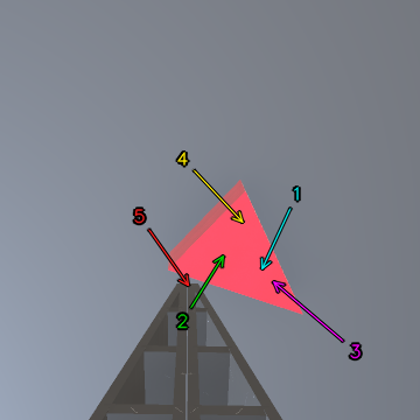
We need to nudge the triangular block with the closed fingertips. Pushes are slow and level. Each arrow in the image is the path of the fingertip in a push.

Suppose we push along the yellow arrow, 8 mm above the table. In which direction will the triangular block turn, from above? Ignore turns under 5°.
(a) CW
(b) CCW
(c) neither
a
